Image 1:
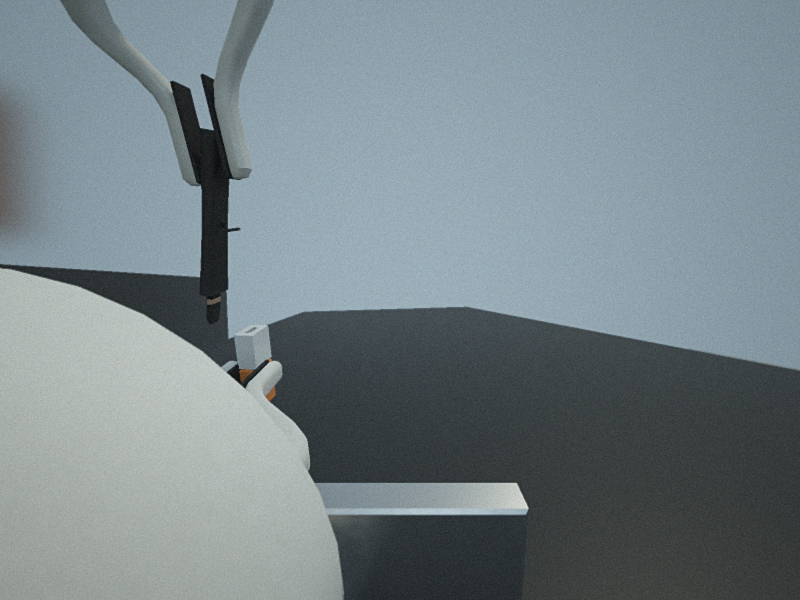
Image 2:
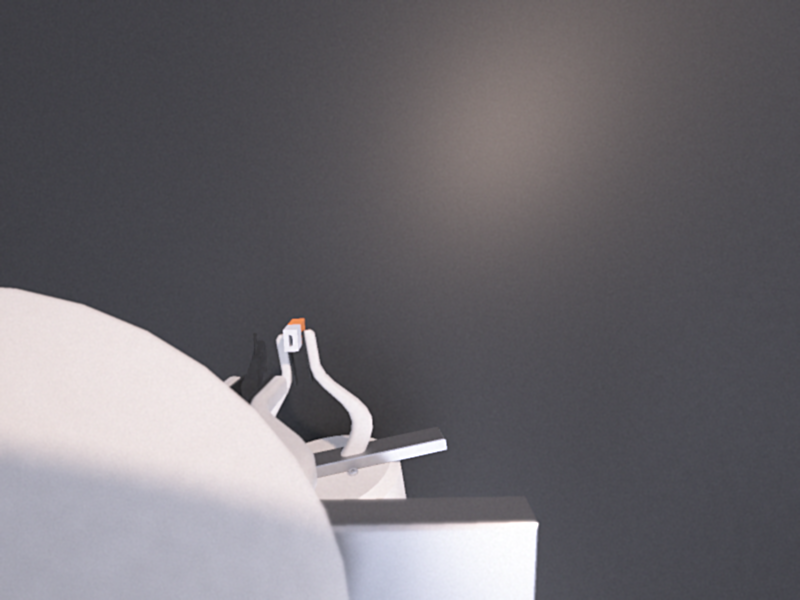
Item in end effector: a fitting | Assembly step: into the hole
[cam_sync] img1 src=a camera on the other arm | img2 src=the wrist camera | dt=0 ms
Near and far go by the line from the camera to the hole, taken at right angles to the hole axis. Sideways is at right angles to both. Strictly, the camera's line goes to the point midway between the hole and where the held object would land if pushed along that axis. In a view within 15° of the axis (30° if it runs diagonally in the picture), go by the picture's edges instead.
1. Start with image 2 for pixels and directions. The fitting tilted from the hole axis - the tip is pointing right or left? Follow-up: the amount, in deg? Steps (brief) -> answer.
Tip at (262, 346)
50 mm back along its center line: (252, 389)
If it were straight, that would be at (222, 391)
The difference has a component of 28.6 px right
At about 3.41 px/mm, that's 28.6 / 3.41 = 8.4 mm
Its rear end leans asin(8.4 / 50) = 10° that way, so its tip points left
=> 10 degrees left
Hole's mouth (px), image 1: (251, 330)
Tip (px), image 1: (214, 322)
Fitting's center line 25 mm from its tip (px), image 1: (214, 244)
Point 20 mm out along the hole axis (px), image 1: (244, 268)
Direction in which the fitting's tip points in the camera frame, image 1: [-0.16, 0.95, 0.28]
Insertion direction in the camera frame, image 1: [0.01, 0.97, 0.26]
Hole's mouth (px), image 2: (290, 340)
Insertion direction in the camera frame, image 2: [-0.13, -0.15, 0.98]
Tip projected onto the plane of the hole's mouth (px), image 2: (264, 344)
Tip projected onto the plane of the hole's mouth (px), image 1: (215, 330)
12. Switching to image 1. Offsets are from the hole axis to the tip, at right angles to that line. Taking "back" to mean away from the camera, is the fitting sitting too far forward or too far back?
too far back
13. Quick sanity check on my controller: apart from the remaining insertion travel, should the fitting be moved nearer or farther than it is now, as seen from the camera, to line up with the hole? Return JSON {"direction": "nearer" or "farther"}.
{"direction": "nearer"}
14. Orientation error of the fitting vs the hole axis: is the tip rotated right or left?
Left
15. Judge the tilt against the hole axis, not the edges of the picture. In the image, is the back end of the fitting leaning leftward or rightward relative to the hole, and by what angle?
Rightward, 8°
